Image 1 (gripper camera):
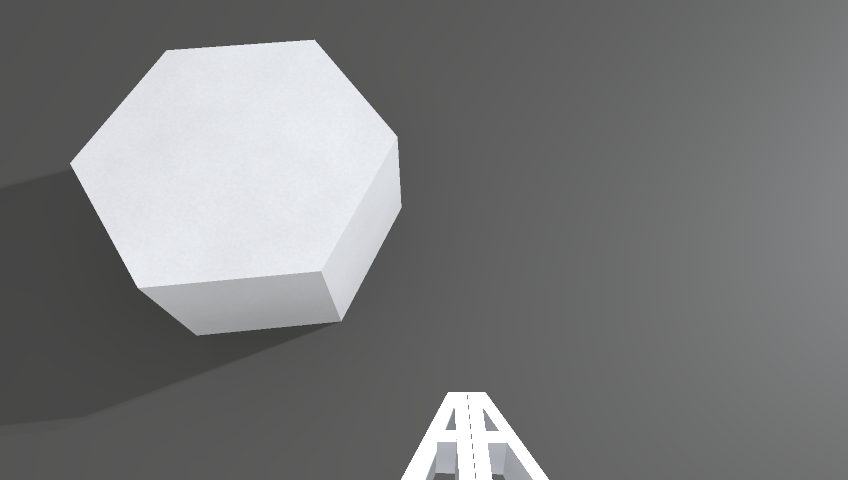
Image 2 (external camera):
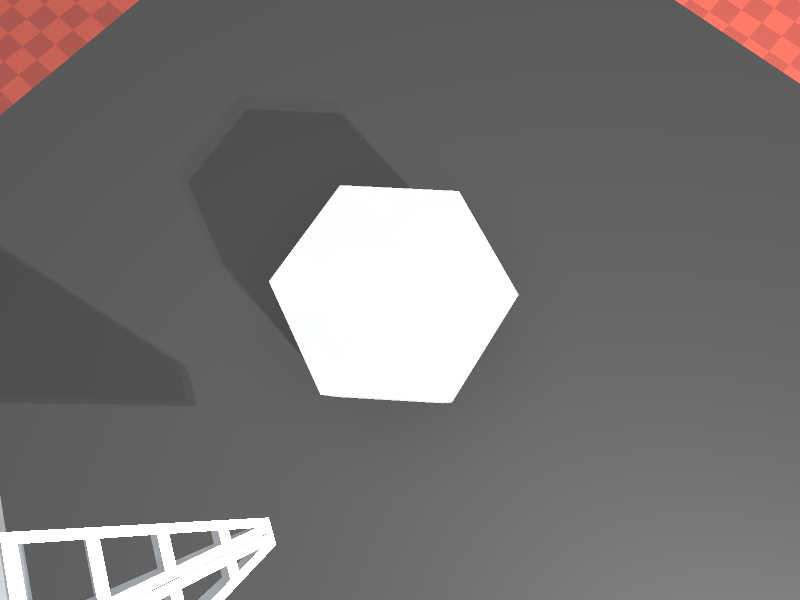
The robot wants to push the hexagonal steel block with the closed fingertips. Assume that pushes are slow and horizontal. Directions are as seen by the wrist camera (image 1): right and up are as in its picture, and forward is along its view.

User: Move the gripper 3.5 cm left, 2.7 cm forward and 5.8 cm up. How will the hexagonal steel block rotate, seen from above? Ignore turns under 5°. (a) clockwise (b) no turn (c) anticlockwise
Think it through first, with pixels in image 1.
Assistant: The push goes from (466, 402) to (328, 158).
In image 1, it goes mostly up.
The center of mass is at (255, 188). Projected to the push's height, it's at (241, 160).
The push's line passes right of the center of mass.
Pushing up, right of the center of mass, turns it counterclockwise.
Answer: c

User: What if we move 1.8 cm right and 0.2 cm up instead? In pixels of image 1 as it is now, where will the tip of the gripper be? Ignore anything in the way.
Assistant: (546, 392)
